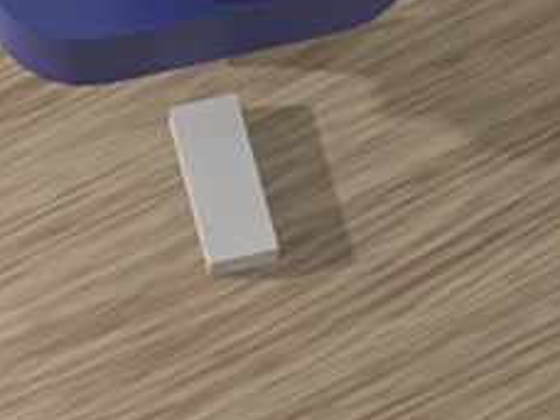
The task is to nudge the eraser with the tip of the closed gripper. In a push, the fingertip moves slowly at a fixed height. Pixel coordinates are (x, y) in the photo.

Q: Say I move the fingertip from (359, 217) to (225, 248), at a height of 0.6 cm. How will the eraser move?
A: It slides, and turns clockwise by about 35° (seen from above).
